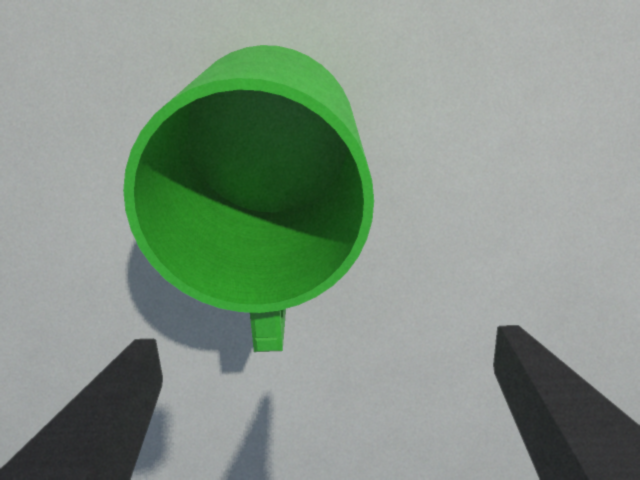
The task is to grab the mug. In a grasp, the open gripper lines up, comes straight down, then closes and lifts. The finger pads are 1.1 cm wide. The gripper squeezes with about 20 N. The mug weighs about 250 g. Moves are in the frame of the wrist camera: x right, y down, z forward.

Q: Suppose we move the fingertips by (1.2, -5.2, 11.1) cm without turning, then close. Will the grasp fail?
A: No.

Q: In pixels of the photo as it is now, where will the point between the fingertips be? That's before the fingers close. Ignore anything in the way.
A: (354, 164)
